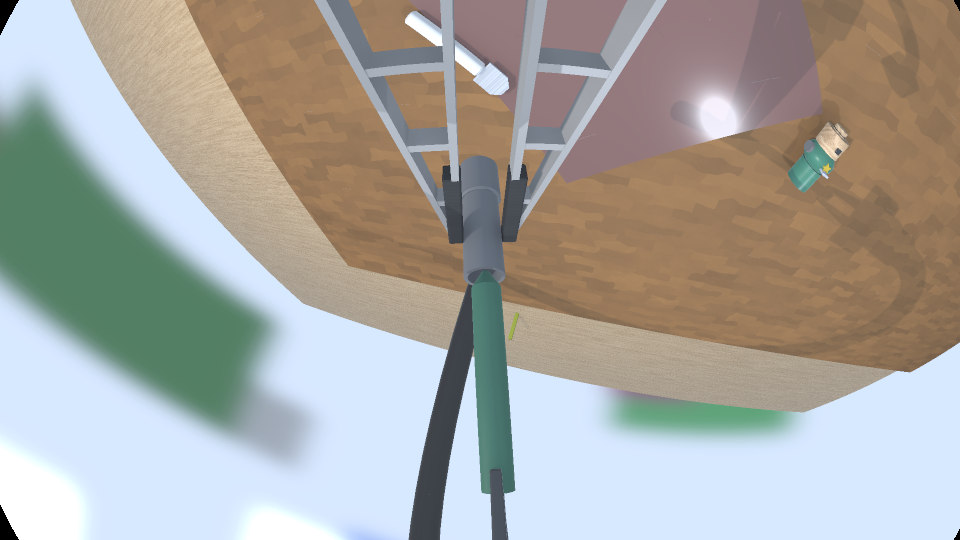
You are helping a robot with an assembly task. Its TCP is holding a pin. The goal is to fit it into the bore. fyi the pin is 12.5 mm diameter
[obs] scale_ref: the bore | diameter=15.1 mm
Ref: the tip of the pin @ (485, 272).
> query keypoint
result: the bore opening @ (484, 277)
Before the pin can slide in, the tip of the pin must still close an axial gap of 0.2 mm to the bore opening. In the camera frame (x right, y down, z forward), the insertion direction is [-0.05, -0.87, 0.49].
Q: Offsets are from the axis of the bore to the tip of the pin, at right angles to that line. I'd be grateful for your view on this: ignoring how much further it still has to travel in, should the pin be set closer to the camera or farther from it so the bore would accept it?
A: farther
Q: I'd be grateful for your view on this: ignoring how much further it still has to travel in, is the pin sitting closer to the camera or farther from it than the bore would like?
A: closer
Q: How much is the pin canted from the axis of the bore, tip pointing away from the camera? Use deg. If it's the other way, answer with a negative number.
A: -3
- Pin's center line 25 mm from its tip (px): (488, 328)
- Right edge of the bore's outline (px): (501, 276)
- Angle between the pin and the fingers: 6 degrees
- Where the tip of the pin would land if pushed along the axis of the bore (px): (485, 271)
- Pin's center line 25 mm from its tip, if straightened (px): (488, 327)
